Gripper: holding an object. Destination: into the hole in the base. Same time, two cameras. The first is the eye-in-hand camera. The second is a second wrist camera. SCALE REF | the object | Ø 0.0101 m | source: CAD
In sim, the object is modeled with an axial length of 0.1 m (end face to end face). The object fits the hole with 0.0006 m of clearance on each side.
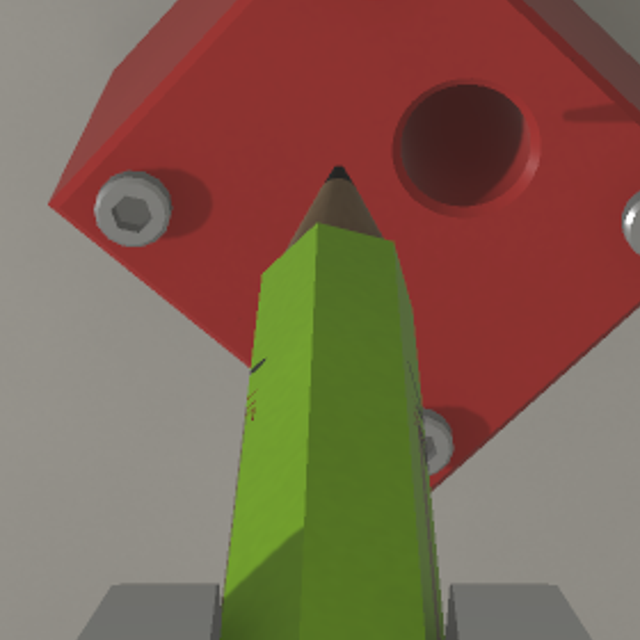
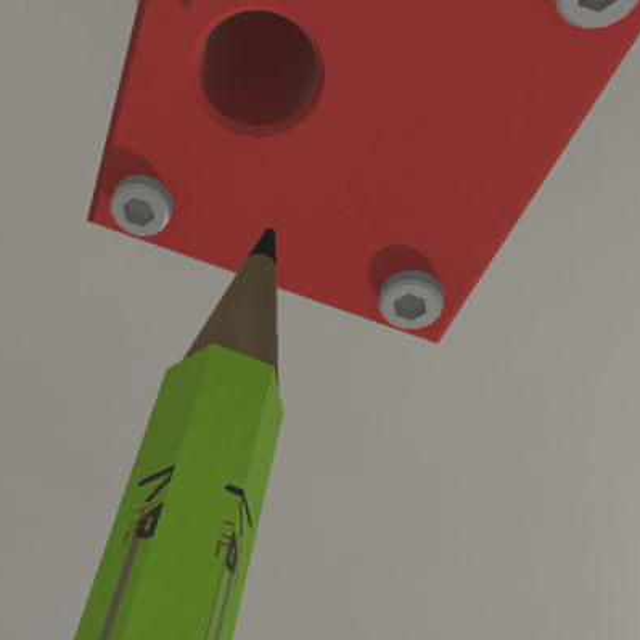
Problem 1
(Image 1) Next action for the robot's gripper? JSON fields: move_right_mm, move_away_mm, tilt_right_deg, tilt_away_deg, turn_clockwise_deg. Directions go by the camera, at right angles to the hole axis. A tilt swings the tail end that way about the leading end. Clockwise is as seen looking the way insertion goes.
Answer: {"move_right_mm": 10.6, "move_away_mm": 3.1, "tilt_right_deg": 0, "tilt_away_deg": 0, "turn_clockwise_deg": 0}
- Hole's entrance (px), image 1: (466, 149)
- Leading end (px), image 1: (338, 171)
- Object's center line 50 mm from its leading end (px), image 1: (335, 551)
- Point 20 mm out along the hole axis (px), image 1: (489, 243)
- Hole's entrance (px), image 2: (255, 74)
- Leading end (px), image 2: (269, 232)
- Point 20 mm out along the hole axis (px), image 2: (212, 193)
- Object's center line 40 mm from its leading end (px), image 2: (175, 566)
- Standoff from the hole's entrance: 9.5 mm
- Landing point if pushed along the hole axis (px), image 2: (285, 177)
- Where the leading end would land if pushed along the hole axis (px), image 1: (338, 131)
